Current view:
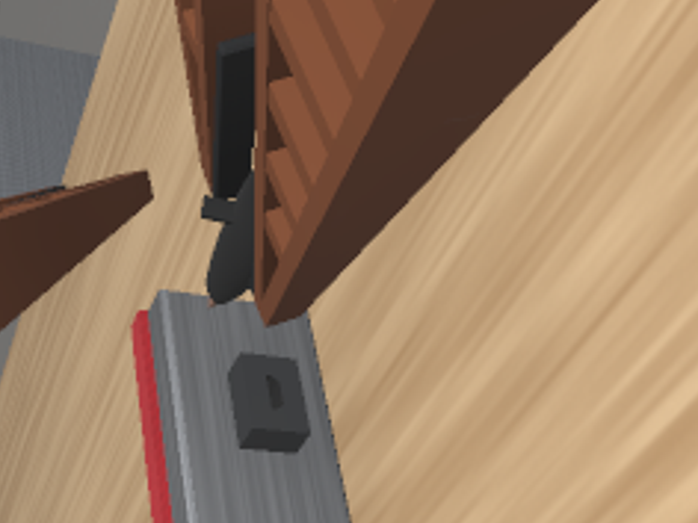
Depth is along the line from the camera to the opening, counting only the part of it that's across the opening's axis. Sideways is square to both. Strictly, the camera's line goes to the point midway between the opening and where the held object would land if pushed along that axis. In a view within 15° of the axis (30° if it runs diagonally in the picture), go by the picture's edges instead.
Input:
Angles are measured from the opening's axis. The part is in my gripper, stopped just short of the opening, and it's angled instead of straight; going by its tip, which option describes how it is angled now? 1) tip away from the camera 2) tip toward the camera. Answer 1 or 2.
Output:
1

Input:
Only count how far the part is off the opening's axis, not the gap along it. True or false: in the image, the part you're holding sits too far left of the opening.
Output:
True

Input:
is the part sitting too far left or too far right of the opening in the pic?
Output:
too far left

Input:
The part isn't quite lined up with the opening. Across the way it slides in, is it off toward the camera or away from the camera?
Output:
away

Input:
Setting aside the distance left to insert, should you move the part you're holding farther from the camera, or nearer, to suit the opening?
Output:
Nearer
